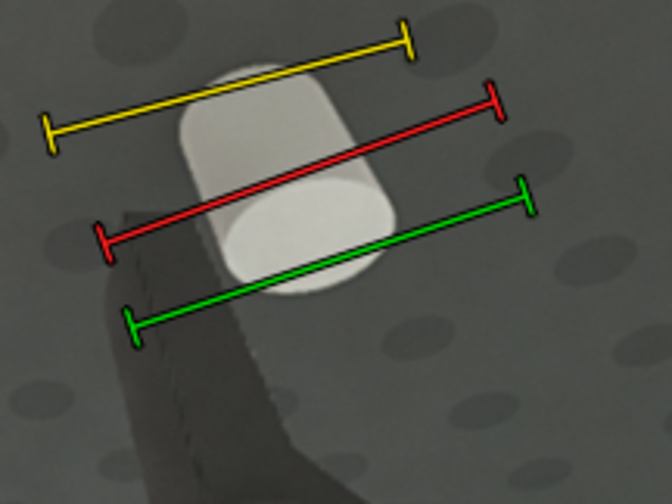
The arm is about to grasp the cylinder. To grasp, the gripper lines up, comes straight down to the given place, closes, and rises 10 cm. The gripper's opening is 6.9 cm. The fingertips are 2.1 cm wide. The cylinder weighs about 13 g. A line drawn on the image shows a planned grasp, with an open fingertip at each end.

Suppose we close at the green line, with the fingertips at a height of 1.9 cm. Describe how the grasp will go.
It slips out as the fingers close.
